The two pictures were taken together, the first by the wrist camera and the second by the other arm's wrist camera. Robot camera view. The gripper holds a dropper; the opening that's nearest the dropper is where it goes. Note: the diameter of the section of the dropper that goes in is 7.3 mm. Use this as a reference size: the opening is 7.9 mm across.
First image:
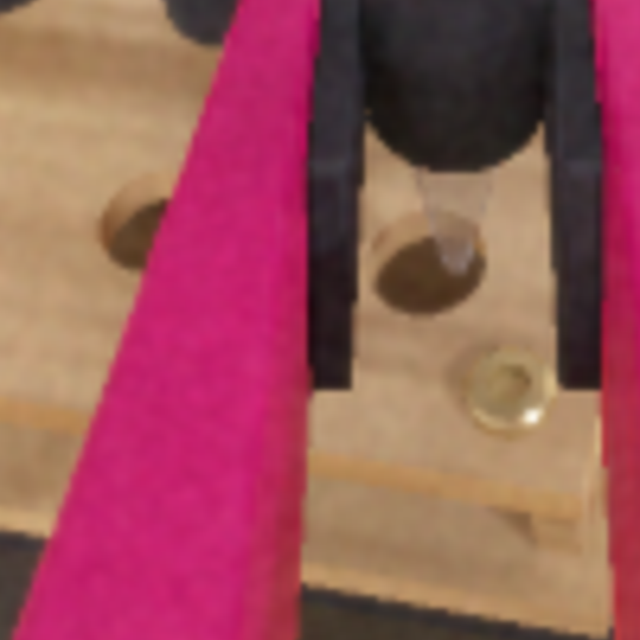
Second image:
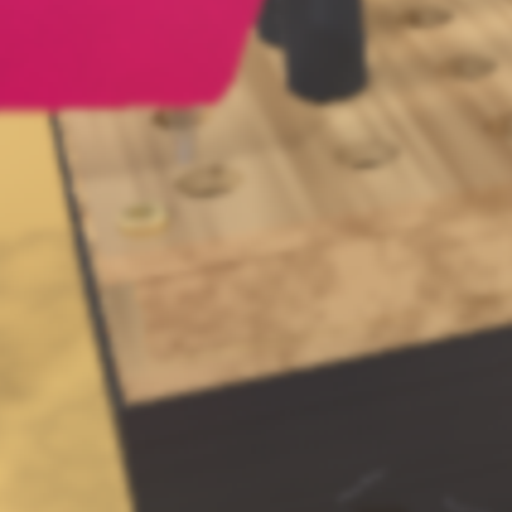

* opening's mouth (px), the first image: (426, 261)
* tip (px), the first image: (455, 263)
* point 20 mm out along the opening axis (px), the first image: (382, 77)
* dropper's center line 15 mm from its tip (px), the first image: (455, 113)
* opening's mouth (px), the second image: (209, 181)
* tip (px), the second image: (185, 160)
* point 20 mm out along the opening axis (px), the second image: (186, 16)
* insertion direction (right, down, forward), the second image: [0.04, 0.85, 0.52]
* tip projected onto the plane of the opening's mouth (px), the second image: (191, 197)
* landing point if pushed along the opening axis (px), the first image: (464, 303)
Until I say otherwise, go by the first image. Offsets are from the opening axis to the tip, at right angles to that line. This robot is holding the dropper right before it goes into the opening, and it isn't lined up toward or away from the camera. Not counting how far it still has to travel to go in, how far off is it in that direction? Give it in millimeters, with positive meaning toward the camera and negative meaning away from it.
+3.7 mm
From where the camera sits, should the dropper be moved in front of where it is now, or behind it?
behind
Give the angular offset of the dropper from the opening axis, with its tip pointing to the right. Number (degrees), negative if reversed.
-7.5
